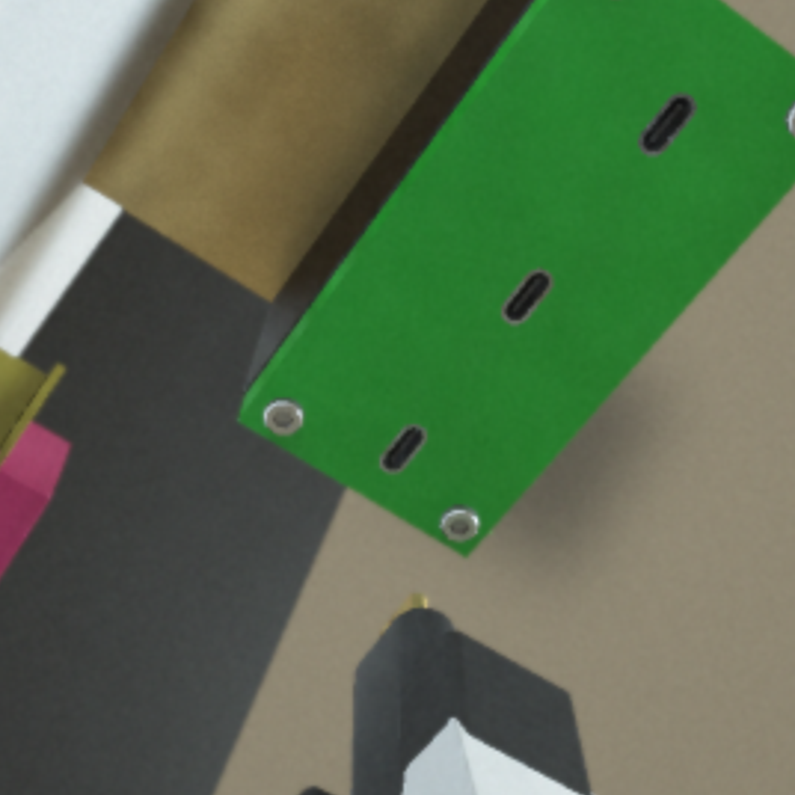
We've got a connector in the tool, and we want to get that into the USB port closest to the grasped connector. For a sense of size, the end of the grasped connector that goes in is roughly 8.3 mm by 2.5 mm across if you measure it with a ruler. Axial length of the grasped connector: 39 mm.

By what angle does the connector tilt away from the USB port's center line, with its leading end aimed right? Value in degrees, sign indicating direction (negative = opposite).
-2
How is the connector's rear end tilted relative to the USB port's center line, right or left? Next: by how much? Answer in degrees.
2° right
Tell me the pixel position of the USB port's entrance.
(403, 449)
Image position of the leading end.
(403, 616)
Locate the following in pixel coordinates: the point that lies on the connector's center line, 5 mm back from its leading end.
(404, 642)
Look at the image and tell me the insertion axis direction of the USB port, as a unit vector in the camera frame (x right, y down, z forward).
[0.02, -0.35, 0.94]
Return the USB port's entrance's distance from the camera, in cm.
17.0 cm
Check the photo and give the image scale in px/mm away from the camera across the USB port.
5.4
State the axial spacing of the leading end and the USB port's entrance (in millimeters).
40.1
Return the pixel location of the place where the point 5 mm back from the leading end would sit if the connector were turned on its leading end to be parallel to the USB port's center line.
(402, 644)
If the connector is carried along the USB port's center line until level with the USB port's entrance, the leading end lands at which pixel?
(405, 445)
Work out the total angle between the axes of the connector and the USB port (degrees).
4
